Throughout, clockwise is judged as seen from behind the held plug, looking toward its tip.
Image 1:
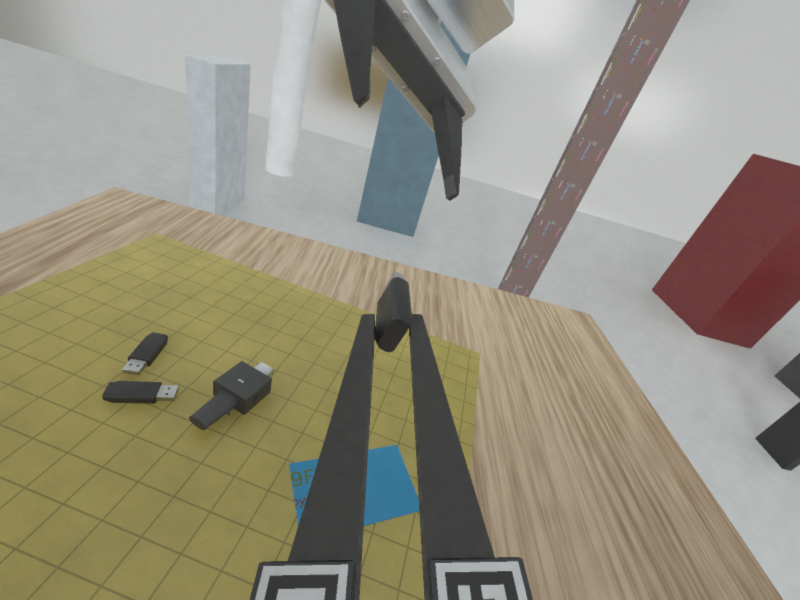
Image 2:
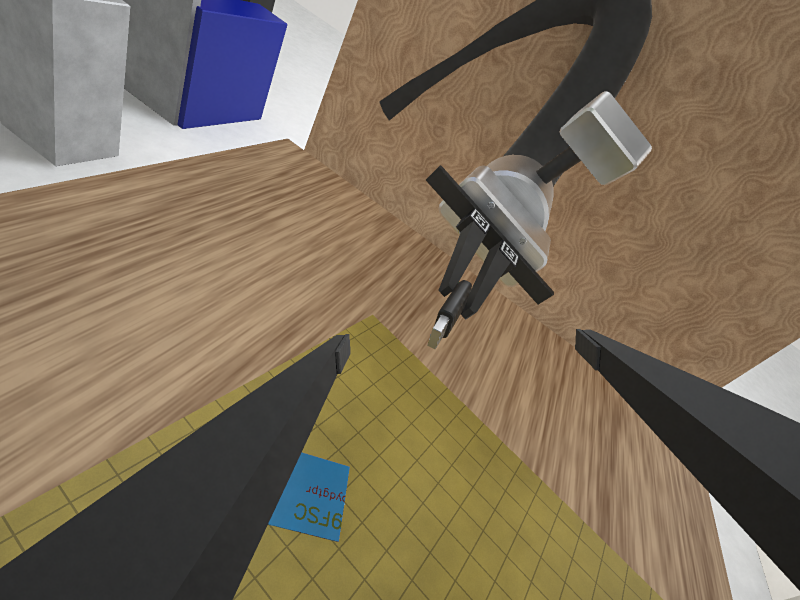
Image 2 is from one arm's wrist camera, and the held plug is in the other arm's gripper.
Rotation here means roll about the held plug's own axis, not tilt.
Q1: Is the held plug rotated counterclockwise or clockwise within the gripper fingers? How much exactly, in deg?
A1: Clockwise, 29°
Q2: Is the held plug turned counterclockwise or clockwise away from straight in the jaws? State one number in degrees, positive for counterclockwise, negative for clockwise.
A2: -29
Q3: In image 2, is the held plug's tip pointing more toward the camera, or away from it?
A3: Toward
